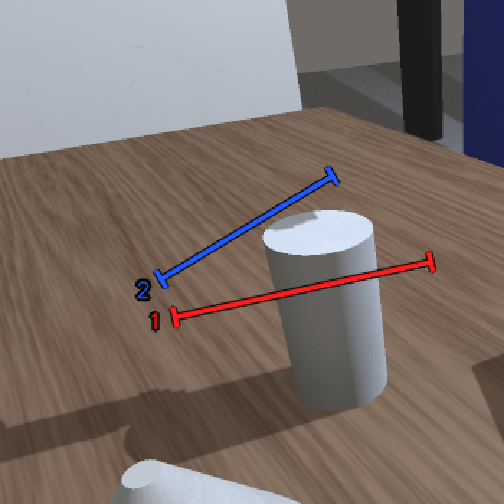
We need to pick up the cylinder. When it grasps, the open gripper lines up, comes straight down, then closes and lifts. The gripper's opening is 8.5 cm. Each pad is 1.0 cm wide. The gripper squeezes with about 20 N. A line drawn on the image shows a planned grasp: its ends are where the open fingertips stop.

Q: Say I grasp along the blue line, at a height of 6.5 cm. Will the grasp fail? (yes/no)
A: yes
